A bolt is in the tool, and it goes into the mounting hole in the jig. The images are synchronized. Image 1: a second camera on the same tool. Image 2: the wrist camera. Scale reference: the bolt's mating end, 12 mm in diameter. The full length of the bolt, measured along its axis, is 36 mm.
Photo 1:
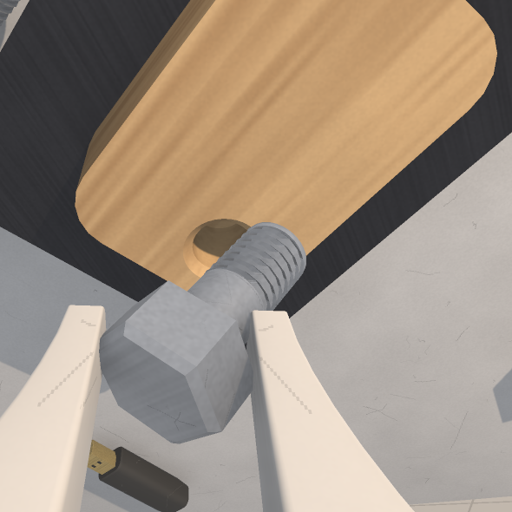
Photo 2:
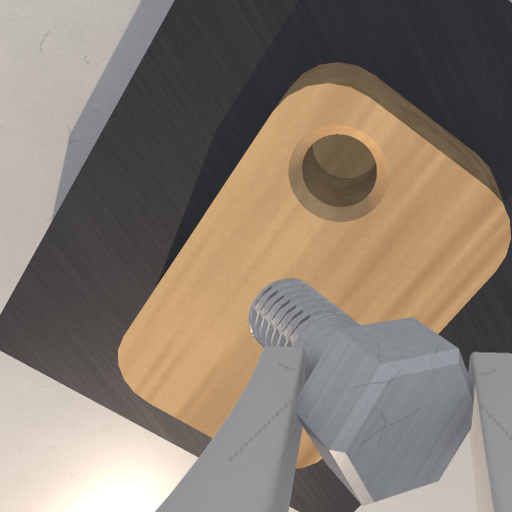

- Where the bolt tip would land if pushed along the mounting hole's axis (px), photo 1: (264, 189)

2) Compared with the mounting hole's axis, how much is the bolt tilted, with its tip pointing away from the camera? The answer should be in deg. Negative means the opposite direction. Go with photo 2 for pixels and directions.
13

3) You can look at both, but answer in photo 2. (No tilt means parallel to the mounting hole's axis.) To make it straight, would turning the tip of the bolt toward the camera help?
Yes
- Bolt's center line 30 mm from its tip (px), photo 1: (173, 364)
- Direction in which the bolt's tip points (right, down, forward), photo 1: [0.57, -0.53, 0.63]

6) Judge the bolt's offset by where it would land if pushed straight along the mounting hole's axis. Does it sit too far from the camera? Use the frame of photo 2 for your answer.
Yes.
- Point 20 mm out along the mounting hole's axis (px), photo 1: (227, 317)
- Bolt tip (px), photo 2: (283, 312)
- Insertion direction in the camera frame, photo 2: [0.01, -0.47, 0.88]
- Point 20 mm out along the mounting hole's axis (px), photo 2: (327, 219)
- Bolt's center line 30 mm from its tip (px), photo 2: (389, 408)
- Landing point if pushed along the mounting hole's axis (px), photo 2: (299, 258)
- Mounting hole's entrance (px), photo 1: (223, 251)
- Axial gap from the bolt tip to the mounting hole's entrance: 19.7 mm
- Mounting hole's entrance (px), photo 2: (338, 175)
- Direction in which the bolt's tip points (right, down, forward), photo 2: [-0.55, -0.37, 0.75]

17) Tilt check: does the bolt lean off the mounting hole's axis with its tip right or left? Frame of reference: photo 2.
Left

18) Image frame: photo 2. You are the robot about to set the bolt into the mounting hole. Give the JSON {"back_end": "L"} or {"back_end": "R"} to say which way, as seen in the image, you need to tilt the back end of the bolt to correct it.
{"back_end": "L"}

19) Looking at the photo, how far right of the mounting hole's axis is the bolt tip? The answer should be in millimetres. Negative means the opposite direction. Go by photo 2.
-2.4
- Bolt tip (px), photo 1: (276, 250)

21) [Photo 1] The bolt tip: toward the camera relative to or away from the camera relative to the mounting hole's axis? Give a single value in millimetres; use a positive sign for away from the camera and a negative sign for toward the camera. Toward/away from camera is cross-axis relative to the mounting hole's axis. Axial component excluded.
-14.1

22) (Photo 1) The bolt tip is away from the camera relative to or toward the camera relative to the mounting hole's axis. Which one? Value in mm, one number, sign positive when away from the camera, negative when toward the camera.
-14.1
